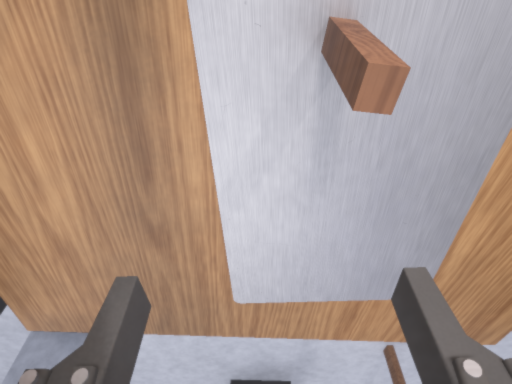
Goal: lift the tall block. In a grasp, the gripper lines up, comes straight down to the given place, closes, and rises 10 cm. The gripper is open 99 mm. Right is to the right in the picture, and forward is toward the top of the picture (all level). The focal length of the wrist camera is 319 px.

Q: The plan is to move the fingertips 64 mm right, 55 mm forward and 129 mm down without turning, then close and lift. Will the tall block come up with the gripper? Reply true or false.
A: true

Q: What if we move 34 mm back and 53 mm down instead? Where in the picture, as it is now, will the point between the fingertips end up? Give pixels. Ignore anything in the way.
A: (264, 244)
